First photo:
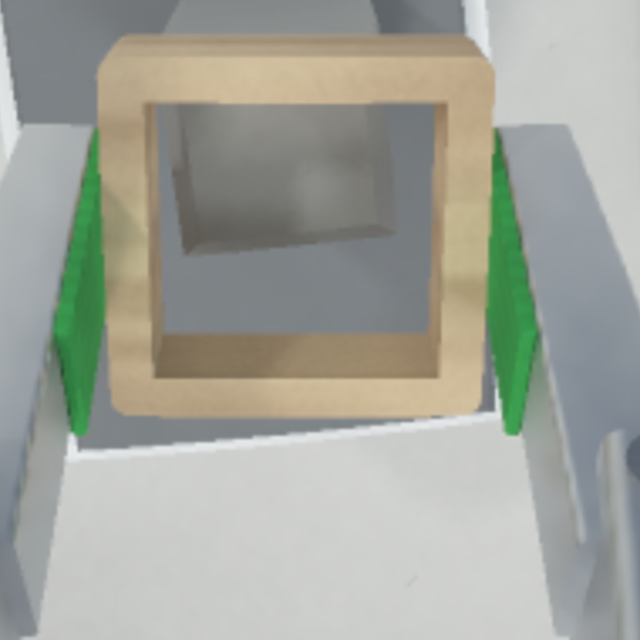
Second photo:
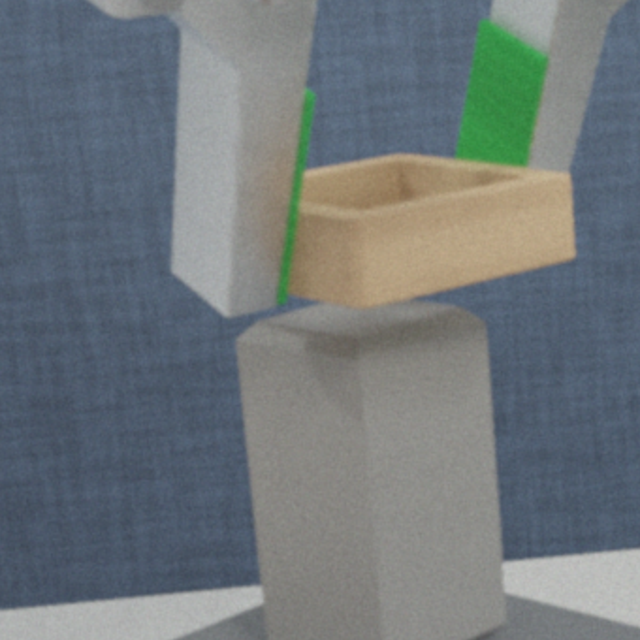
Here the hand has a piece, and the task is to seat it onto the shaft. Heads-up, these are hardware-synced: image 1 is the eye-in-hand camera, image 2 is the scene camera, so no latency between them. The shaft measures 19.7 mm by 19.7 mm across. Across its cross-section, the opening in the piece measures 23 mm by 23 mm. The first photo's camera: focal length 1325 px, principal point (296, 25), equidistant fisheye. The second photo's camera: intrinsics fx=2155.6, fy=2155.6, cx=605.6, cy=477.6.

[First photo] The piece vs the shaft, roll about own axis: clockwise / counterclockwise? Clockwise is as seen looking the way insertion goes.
clockwise
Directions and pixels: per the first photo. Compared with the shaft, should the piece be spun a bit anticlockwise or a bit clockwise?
anticlockwise
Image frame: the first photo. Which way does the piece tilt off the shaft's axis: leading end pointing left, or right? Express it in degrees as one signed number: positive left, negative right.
0
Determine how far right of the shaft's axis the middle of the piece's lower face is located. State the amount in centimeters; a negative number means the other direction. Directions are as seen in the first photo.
0.16
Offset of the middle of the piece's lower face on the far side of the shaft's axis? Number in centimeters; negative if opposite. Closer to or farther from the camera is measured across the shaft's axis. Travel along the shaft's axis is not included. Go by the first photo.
0.37
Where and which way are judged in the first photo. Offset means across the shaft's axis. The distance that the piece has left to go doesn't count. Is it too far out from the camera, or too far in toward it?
Too far out from the camera, 3.7 mm.
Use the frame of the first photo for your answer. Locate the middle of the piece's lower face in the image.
(296, 209)
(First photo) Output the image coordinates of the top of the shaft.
(278, 149)
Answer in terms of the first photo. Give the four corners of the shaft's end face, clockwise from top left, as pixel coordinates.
(176, 71), (359, 51), (377, 224), (200, 242)
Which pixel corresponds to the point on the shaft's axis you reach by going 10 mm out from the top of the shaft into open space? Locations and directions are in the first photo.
(276, 182)
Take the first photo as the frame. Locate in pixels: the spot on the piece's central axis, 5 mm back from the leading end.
(296, 228)
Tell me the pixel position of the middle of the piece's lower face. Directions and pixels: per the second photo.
(387, 267)
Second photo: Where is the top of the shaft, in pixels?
(359, 314)
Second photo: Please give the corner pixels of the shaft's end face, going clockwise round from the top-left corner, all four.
(258, 321), (361, 292), (460, 307), (357, 337)
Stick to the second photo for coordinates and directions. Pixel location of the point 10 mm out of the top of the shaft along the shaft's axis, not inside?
(352, 225)
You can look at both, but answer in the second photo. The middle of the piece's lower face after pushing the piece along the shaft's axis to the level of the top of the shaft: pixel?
(391, 315)
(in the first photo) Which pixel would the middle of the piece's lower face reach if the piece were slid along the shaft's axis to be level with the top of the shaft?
(296, 190)
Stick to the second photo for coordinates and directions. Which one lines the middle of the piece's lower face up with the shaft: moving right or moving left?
left
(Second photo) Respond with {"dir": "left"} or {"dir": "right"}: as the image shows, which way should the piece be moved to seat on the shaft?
{"dir": "left"}
